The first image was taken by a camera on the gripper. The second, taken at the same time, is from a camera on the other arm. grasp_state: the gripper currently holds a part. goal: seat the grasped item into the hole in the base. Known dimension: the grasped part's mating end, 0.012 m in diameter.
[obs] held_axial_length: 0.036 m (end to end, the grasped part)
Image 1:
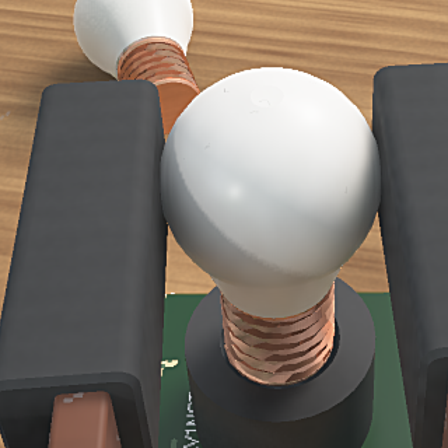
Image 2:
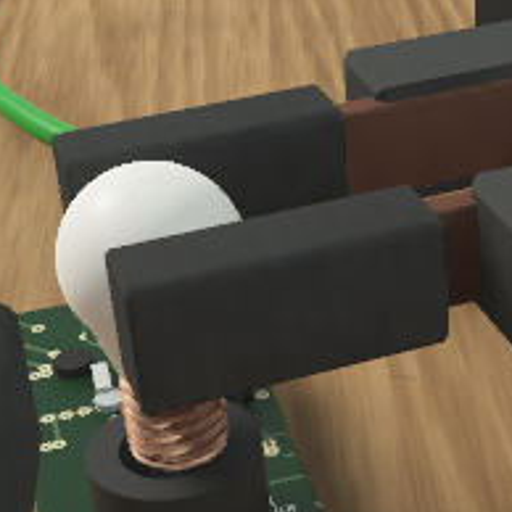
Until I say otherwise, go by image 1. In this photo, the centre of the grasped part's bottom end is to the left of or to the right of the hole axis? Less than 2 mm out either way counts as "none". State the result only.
none

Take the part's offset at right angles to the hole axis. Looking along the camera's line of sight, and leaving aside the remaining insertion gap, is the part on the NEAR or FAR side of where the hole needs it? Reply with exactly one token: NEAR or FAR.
NEAR

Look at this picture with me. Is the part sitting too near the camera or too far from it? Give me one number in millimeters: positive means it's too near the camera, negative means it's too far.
+0.8 mm
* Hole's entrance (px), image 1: [280, 337]
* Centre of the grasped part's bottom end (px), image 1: [280, 342]
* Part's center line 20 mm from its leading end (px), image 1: [273, 216]
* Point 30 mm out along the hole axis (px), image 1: [270, 137]
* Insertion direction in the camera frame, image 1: [-0.01, 0.78, 0.63]
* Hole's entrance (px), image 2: [173, 445]
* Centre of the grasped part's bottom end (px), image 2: [180, 442]
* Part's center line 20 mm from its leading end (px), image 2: [158, 296]
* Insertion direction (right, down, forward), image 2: [0.05, 0.88, 0.48]
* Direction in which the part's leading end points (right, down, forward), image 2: [0.05, 0.88, 0.48]
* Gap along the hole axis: 0.2 mm
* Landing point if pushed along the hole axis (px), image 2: [180, 443]
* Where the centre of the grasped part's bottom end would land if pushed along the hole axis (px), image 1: [280, 343]

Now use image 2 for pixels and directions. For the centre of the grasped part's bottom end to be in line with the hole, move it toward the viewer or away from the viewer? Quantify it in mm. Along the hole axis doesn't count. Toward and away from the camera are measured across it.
0.1 mm toward
